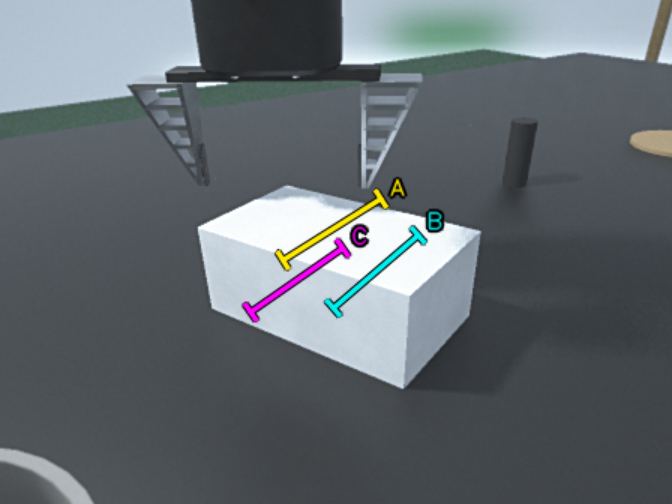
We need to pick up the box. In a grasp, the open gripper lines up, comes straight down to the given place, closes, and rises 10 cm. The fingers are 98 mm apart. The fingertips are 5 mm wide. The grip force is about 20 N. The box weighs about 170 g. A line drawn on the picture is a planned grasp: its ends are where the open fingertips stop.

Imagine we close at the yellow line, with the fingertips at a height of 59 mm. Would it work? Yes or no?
No
